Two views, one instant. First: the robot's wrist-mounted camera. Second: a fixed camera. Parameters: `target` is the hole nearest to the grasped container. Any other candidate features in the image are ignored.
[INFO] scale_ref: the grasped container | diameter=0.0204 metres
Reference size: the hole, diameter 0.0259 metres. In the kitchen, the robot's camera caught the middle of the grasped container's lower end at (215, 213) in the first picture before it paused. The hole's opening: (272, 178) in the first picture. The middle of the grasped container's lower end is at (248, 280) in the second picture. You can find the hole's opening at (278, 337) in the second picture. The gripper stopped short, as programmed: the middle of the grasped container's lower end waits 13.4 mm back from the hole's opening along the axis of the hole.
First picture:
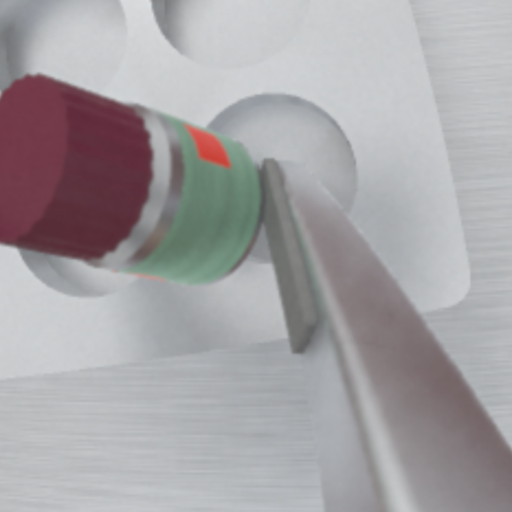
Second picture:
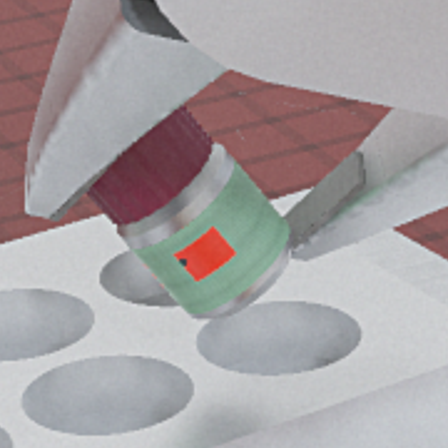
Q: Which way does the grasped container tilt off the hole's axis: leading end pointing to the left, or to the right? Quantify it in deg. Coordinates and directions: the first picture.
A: right, 32°
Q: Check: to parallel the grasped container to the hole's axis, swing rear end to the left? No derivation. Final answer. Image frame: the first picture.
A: no
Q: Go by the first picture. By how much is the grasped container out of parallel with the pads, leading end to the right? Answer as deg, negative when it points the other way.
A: 53
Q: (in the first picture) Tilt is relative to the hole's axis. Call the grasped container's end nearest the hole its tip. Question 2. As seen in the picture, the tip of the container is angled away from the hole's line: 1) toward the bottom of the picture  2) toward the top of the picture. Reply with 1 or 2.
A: 1
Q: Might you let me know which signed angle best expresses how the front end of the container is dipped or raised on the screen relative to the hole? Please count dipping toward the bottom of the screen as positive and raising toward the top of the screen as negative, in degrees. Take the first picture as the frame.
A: +10°
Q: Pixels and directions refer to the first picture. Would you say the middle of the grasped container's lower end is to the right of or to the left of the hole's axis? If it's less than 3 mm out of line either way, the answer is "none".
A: left
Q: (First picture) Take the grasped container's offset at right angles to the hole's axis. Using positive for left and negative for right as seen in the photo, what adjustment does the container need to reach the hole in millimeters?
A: -6.4 mm
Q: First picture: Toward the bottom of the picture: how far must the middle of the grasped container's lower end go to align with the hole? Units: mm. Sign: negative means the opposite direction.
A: -5.3
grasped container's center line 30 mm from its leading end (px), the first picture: (36, 163)
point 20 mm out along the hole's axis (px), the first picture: (255, 169)
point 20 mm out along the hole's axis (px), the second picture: (271, 220)
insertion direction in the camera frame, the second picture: [0.02, 0.89, 0.45]
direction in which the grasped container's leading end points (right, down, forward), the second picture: [0.57, 0.70, 0.43]
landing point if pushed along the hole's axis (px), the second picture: (253, 359)
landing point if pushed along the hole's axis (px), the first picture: (231, 214)
